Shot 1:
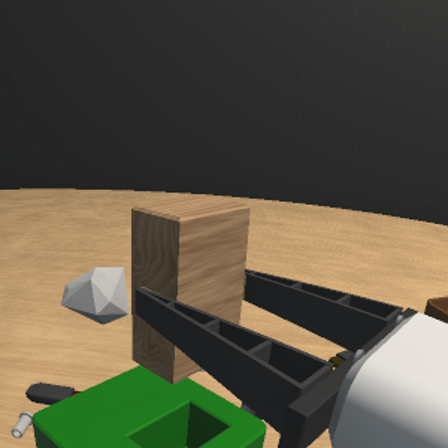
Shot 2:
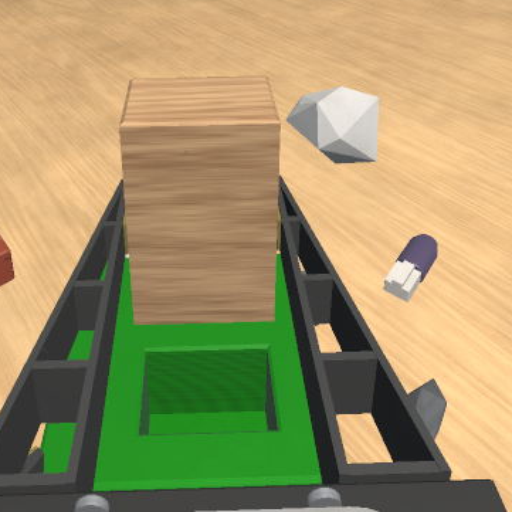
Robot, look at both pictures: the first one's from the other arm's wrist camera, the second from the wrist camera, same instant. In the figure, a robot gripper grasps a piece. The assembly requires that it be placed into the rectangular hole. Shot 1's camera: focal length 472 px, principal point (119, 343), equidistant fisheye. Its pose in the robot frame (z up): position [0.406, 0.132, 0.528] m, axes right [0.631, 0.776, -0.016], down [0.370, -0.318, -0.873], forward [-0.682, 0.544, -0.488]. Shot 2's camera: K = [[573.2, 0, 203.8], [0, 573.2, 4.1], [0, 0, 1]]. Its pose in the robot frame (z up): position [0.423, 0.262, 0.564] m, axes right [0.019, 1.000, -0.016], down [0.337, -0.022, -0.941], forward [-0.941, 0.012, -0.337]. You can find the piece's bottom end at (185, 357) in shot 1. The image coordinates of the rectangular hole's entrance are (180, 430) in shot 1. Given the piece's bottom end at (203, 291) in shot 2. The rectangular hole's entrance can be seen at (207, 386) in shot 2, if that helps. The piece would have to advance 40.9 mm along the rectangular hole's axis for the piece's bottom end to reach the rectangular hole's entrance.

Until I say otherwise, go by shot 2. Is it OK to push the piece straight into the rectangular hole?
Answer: Yes. It's lined up and straight, so slide it straight in.
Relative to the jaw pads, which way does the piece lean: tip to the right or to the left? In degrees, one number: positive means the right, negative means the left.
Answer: 0
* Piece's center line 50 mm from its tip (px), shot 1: (191, 245)
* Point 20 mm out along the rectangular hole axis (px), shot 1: (182, 396)
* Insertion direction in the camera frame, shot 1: [0.02, 0.87, 0.49]
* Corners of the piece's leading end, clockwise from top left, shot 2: (145, 264), (260, 261), (269, 320), (139, 324)
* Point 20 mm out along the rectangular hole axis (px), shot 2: (206, 340)
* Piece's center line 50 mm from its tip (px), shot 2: (200, 149)
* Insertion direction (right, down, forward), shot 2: [0.02, 0.94, 0.34]
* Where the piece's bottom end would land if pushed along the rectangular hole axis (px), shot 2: (205, 387)
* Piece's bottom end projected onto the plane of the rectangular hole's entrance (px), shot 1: (180, 431)
